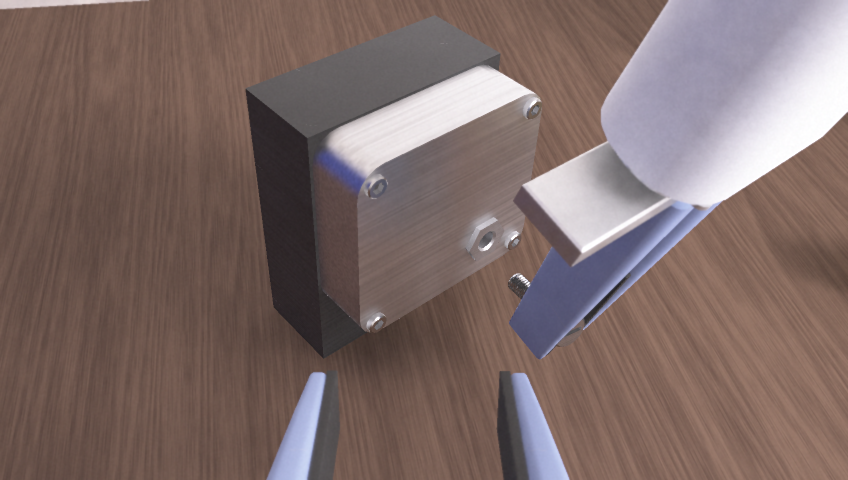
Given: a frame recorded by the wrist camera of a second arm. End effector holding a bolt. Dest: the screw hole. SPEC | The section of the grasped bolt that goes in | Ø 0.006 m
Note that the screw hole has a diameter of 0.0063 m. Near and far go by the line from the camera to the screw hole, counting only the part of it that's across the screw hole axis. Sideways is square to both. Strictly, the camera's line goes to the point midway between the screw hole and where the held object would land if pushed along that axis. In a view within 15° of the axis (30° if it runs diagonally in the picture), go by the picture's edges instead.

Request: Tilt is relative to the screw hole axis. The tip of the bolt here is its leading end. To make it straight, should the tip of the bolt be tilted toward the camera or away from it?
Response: The tip should be tilted 10° toward the camera.

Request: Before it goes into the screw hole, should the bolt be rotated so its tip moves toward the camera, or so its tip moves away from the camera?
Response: It should be rotated so its tip moves toward the camera.

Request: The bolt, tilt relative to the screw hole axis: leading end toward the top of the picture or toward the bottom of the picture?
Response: Up

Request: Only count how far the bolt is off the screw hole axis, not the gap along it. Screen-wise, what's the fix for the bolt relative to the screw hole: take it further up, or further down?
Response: Take it further up on the screen.

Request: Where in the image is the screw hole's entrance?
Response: [487, 241]

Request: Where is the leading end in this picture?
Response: [515, 280]

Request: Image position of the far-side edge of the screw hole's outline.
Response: [491, 244]

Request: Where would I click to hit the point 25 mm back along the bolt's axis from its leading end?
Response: [566, 328]

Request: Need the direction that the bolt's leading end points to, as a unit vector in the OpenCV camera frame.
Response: [-0.52, -0.53, 0.67]

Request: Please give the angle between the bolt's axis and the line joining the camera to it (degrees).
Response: 54°

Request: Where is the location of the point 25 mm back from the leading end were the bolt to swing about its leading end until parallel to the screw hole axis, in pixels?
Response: [575, 327]

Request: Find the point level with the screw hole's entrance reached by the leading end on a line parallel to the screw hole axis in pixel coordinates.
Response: [480, 253]

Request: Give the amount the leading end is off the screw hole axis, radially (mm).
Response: 4.7 mm
